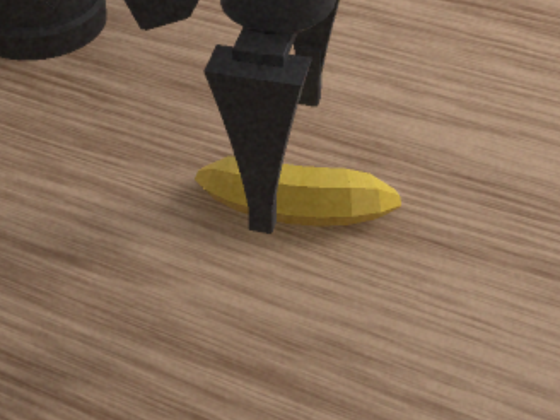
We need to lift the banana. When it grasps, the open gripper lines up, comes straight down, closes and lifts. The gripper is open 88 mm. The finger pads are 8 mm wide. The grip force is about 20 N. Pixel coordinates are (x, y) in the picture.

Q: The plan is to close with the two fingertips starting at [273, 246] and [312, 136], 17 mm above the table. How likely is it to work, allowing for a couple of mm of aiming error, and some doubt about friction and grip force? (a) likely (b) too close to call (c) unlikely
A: b
